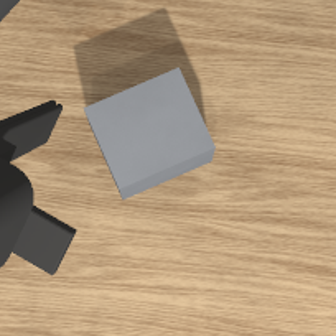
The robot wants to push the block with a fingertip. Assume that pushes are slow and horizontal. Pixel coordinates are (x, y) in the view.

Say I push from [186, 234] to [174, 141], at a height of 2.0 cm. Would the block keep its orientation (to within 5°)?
No
